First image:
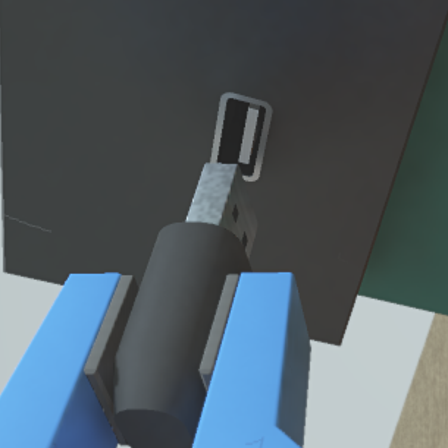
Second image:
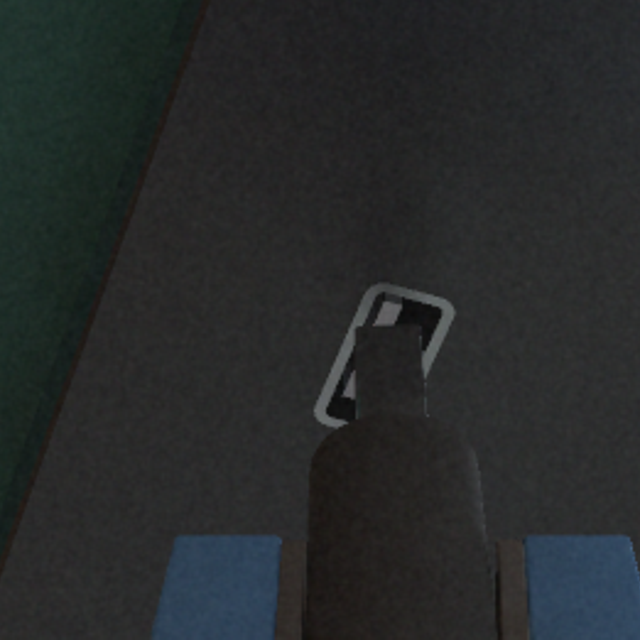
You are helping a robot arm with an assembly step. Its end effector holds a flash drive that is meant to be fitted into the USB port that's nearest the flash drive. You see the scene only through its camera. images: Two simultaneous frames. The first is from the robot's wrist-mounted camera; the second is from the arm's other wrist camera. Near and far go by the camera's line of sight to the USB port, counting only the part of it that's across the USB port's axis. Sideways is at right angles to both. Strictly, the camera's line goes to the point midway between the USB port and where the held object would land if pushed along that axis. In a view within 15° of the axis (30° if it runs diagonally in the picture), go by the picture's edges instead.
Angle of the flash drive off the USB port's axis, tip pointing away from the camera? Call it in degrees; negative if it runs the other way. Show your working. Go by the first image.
If it were straight, the flash drive would be seen about 43° from end-on
It's seen about 50° from end-on
Its tail end leans 50 - 43 = 7° away from the camera, so its tip points toward the camera
=> -7
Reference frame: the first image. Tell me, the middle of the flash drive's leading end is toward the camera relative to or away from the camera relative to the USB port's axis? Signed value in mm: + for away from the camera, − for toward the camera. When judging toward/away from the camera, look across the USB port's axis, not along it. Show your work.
The first image: tip at (232, 194), USB port at (240, 138)
The second image: tip at (387, 397), USB port at (383, 362)
Let g be the gap along the axis, d the offset away from the first image's camera, and s the offset to the right in the first image
s ≈ 1.2 mm
In the first image it looks 7.3 mm out along the axis: 0.64 g + 0.77 d - 0.01 s = 7.3
In the second image it looks 2.2 mm out along the axis: 0.69 g - 0.66 d - 0.29 s = 2.2
Solving: g = 7.1 mm, d = 3.6 mm
=> 3.6
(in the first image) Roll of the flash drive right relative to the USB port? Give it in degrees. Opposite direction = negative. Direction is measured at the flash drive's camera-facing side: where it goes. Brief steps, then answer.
Across its tip, its midline runs from (215, 194) to (249, 194)
Matched to the USB port, that would run from (215, 190) to (249, 198)
So it's rolled about 19° left
=> -19
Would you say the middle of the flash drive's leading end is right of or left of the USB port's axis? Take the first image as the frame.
Right
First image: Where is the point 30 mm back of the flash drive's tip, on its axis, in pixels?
(174, 388)
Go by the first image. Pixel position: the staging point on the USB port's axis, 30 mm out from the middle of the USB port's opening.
(187, 300)
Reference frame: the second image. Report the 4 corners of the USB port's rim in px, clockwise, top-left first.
(378, 289), (445, 308), (388, 432), (323, 415)
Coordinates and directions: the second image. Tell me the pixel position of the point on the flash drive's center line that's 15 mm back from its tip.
(395, 560)
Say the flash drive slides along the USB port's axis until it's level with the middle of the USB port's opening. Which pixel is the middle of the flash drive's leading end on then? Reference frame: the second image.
(388, 322)
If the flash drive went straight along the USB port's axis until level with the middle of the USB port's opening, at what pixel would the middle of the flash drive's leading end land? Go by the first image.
(243, 160)
